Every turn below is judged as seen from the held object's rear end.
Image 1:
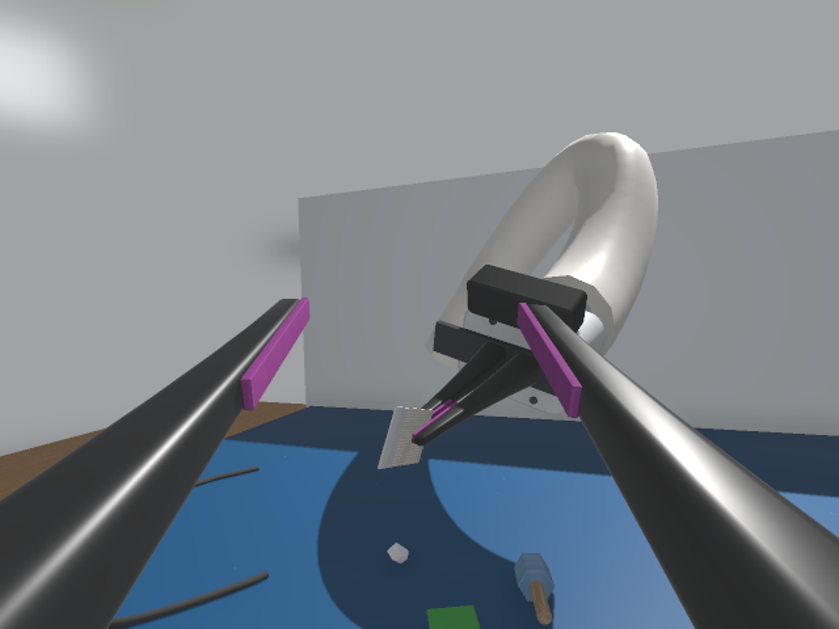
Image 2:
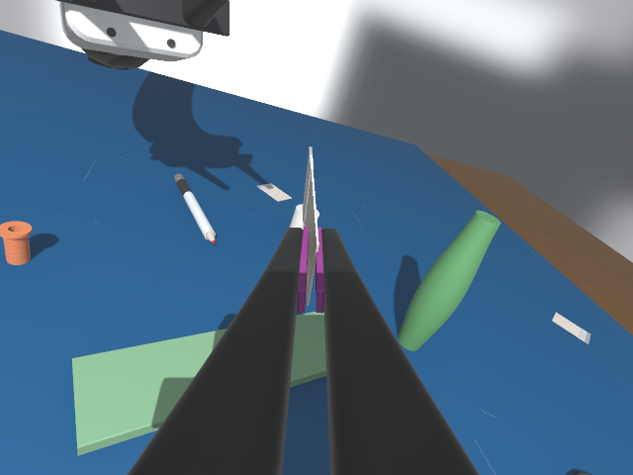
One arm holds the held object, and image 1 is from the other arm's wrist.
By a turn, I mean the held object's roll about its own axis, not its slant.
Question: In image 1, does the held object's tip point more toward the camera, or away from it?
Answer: Toward
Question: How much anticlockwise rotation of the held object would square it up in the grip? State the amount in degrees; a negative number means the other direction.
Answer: 5
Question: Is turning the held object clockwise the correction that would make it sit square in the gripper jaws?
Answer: No
